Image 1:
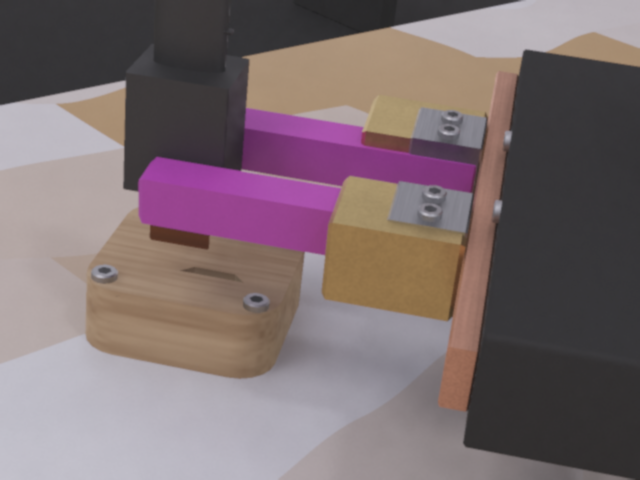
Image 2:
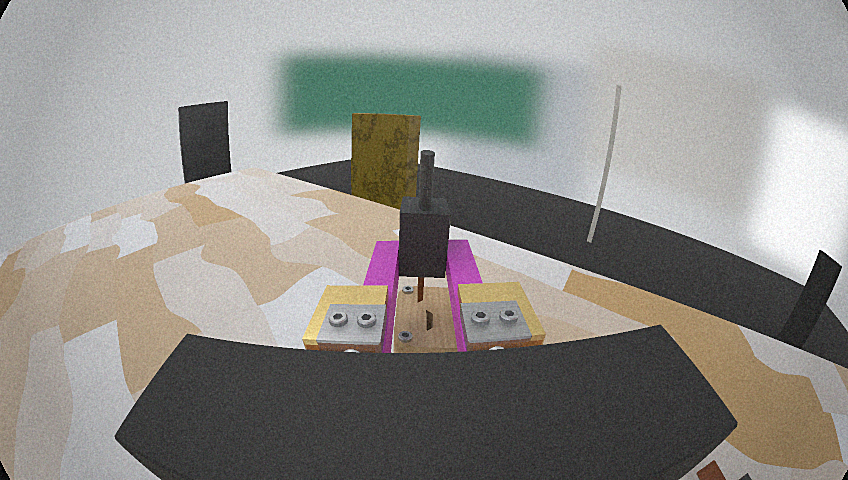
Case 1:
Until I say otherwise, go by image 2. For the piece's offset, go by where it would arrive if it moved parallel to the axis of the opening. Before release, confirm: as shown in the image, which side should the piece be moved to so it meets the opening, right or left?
Right

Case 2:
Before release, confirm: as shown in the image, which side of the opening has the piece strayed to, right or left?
Left

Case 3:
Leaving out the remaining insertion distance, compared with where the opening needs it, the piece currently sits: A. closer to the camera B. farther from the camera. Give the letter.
B

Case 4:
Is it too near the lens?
No
